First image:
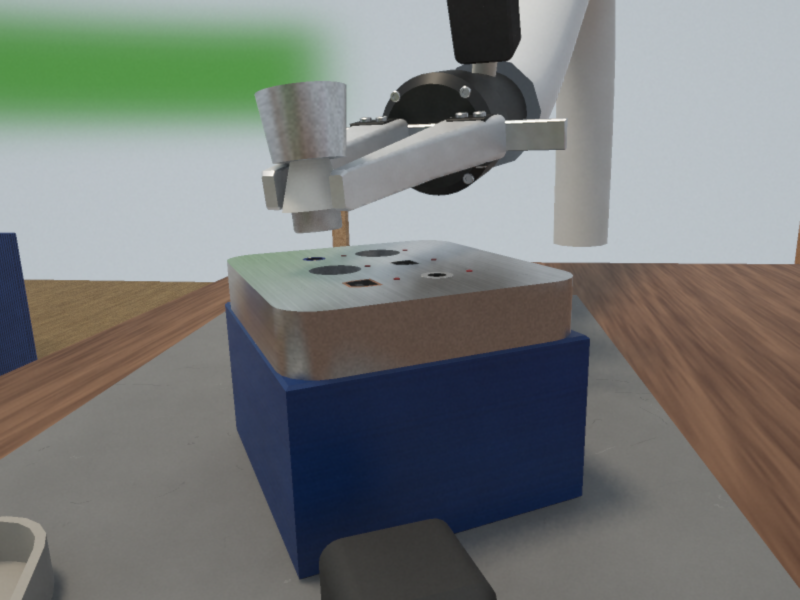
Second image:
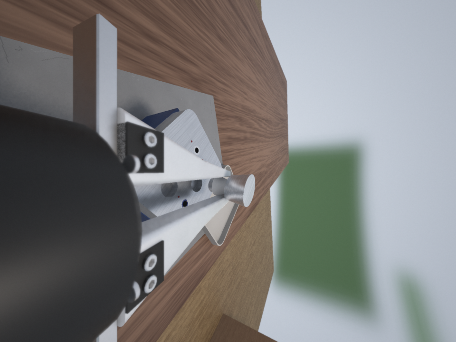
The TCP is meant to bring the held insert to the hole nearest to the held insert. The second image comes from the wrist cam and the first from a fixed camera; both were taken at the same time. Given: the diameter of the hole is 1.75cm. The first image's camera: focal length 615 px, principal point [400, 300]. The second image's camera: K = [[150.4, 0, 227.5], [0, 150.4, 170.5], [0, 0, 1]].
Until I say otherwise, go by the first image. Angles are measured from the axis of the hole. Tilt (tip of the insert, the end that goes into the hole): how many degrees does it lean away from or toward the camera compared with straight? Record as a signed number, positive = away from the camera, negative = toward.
-2°
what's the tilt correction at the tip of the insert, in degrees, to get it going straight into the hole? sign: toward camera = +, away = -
-2°
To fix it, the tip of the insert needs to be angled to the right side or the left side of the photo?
It needs to be angled to the left side.
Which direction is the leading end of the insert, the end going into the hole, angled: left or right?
right
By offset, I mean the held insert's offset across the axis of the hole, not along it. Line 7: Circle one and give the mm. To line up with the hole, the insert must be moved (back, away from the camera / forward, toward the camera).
Back, away from the camera, 6.6 mm
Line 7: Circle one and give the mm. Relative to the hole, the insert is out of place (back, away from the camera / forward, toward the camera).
Forward, toward the camera, 6.6 mm
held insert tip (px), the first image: [318, 230]
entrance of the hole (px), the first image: [335, 269]
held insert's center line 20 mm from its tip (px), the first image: [310, 165]
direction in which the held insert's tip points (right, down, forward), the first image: [0.10, 0.97, 0.20]
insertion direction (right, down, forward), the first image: [0.02, 0.97, 0.23]
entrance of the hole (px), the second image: [197, 183]
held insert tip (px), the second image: [212, 184]
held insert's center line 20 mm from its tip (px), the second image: [228, 187]
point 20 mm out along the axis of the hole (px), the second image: [212, 184]
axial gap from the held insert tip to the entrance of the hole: 14.2 mm
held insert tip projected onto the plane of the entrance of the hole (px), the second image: [201, 184]
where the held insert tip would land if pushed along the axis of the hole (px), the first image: [320, 274]
